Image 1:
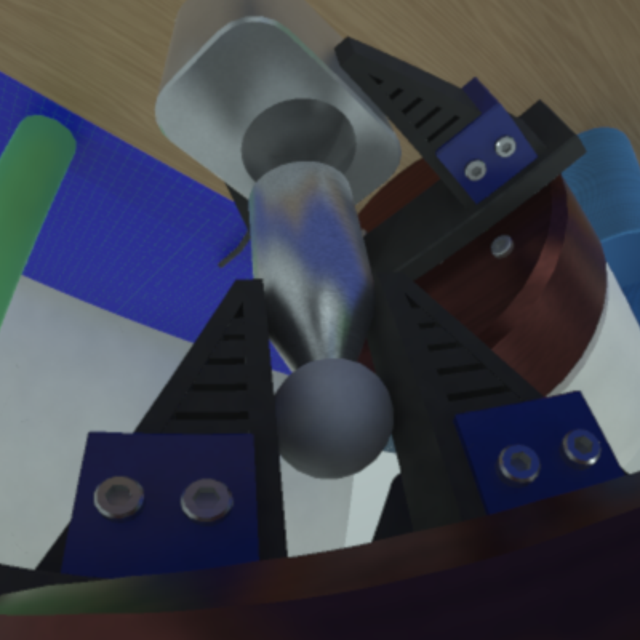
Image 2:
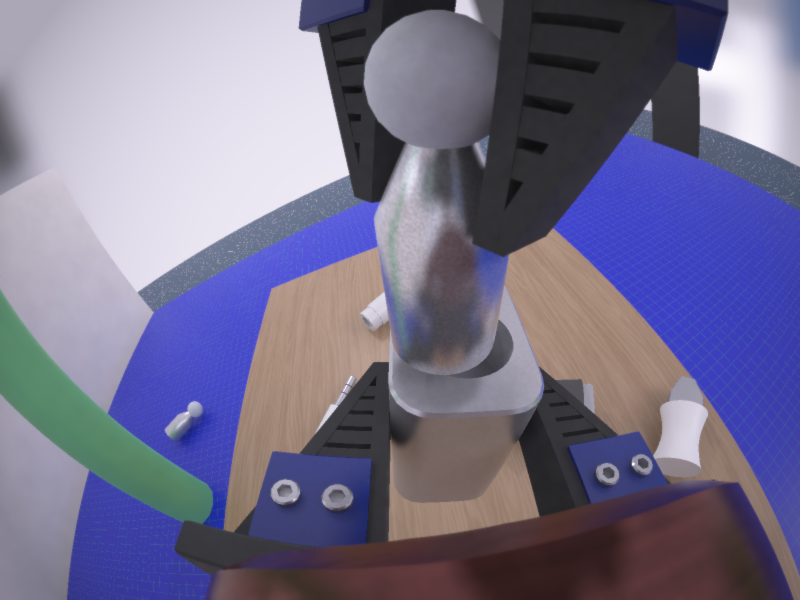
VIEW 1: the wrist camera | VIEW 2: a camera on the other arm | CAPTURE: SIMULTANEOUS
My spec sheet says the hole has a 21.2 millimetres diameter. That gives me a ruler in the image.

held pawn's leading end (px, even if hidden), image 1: [299, 198]
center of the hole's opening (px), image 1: [299, 150]
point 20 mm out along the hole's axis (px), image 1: [314, 222]
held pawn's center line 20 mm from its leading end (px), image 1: [313, 289]
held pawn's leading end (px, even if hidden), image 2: [443, 333]
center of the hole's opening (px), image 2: [462, 337]
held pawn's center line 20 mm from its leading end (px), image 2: [443, 238]
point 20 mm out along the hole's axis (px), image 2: [476, 250]
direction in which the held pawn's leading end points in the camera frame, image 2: [0.08, 0.73, 0.68]
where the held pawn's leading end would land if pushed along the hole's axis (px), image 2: [440, 354]
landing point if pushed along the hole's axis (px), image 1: [296, 180]
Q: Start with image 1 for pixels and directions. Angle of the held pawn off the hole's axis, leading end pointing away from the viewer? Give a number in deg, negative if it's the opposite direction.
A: -7
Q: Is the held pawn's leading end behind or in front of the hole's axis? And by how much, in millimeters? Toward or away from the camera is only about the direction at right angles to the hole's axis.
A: 6.5 mm behind
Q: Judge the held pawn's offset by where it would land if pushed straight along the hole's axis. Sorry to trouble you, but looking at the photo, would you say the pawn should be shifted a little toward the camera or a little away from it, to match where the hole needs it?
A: toward
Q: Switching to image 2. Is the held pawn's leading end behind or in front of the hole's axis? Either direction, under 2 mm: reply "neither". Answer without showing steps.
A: in front
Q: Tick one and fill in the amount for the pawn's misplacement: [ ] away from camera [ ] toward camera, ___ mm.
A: Toward camera, 5.5 mm
